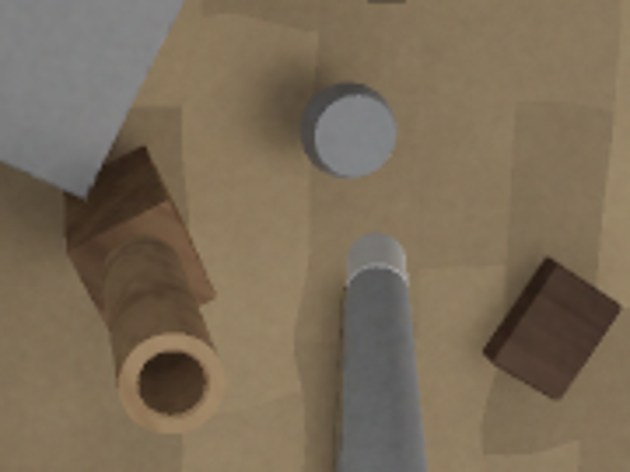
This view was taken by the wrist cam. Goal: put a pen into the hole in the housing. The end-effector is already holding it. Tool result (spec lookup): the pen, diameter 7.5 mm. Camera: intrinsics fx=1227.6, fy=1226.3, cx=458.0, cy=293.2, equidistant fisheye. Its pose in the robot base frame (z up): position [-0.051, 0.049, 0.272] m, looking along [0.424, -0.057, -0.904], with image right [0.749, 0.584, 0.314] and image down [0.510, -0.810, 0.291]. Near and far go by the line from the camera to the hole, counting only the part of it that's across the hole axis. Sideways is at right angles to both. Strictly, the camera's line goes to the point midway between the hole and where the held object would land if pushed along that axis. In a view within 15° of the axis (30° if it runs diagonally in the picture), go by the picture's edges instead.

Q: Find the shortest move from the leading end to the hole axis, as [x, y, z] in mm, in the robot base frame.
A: [-9.3, -31.4, 0.0]

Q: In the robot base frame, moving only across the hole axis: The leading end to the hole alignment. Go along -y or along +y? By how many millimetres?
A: 31.4 mm -y

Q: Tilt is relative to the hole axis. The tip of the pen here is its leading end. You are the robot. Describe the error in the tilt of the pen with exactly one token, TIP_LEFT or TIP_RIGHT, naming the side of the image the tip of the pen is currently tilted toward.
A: TIP_RIGHT

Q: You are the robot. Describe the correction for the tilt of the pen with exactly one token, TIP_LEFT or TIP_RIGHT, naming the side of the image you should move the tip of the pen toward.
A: TIP_LEFT

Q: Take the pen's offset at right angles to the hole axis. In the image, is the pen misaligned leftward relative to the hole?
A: No

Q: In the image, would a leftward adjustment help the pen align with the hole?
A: Yes

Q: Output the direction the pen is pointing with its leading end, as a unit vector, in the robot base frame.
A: [0.15, 0.20, -0.97]

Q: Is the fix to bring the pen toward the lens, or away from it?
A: Away from the lens, 6.4 mm.
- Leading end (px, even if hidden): (376, 258)
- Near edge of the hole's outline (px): (155, 356)
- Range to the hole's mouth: 17.2 cm
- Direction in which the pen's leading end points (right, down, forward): [-0.08, -0.36, 0.93]
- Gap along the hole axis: 12.0 mm
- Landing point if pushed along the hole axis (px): (354, 235)
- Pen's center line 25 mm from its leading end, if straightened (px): (433, 317)
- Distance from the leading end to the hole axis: 32.8 mm
